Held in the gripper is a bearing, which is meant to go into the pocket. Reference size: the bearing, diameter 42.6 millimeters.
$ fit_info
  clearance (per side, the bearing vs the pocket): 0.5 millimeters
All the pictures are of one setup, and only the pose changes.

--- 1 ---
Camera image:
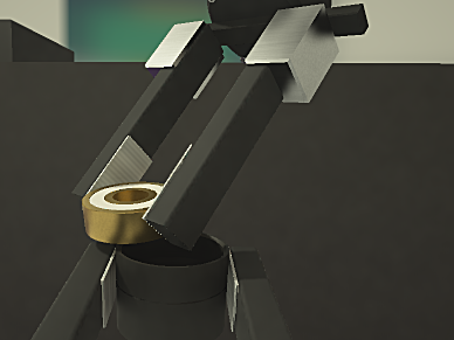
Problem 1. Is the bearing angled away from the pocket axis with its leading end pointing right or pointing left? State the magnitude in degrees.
4.5° right
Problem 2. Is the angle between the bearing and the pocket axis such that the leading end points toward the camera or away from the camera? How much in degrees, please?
5.3° away
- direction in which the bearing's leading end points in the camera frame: [0.04, 0.92, 0.38]

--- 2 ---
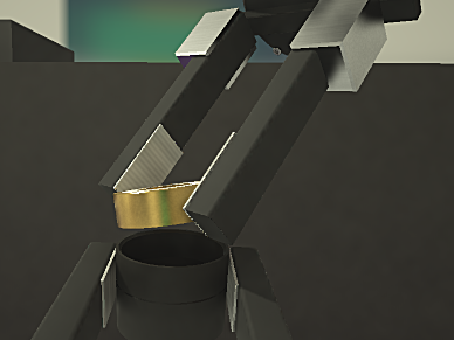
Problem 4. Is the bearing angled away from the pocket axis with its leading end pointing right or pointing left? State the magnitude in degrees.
8.8° right
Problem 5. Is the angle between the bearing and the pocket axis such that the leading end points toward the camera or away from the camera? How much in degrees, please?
9.3° toward
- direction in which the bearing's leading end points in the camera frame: [0.12, 0.98, 0.13]

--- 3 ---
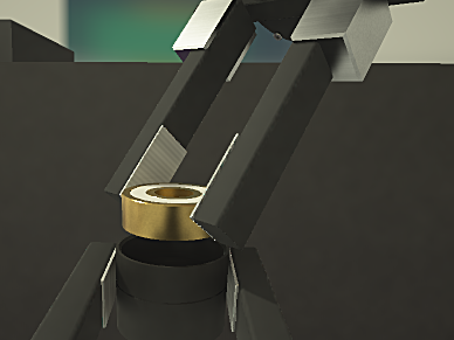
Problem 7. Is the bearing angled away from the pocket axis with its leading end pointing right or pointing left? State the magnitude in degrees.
0.0°
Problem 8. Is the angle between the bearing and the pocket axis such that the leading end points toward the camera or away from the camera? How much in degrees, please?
0.0°
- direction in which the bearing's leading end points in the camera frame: [-0.04, 0.96, 0.29]

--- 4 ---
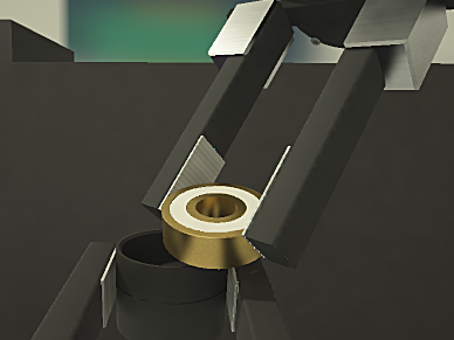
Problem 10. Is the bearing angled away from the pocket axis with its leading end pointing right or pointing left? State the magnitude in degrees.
2.9° right
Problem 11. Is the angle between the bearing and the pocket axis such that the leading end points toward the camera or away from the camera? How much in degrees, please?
15.3° away
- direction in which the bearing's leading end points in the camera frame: [0.02, 0.85, 0.53]

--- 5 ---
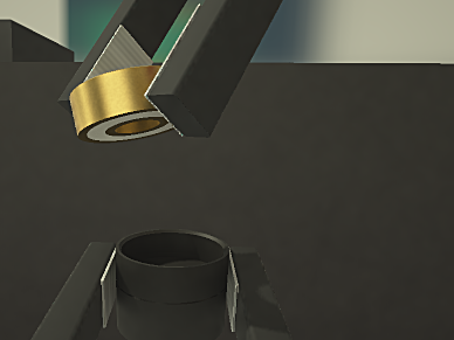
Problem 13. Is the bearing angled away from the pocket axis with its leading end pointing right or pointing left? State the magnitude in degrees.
12.8° right
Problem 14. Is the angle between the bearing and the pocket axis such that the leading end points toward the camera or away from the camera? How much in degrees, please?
16.8° toward
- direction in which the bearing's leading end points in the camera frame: [0.21, 0.98, 0.01]

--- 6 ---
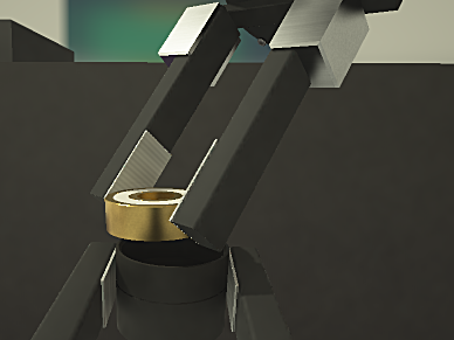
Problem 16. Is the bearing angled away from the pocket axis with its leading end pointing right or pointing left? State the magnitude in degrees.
2.0° right
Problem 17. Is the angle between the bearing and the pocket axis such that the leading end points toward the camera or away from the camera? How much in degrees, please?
2.2° toward
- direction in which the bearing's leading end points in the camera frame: [0.00, 0.97, 0.25]

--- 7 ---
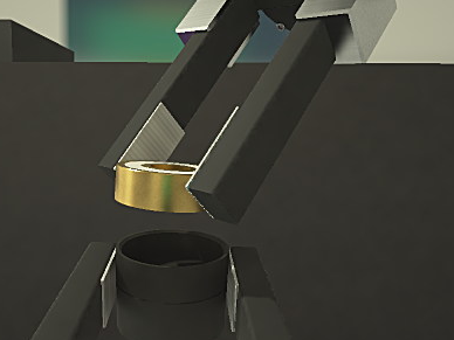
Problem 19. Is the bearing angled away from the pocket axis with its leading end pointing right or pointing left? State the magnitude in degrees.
2.9° left
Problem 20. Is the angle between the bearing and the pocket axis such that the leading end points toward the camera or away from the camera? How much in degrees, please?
2.4° toward
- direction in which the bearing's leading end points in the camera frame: [-0.08, 0.97, 0.24]

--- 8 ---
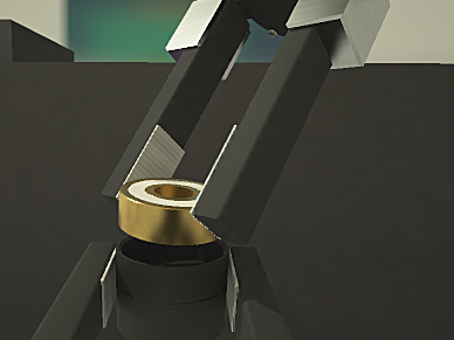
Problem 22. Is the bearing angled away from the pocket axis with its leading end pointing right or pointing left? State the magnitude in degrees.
3.4° left
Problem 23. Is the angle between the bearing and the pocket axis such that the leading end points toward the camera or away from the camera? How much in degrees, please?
3.7° away
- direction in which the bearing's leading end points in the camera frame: [-0.10, 0.93, 0.34]
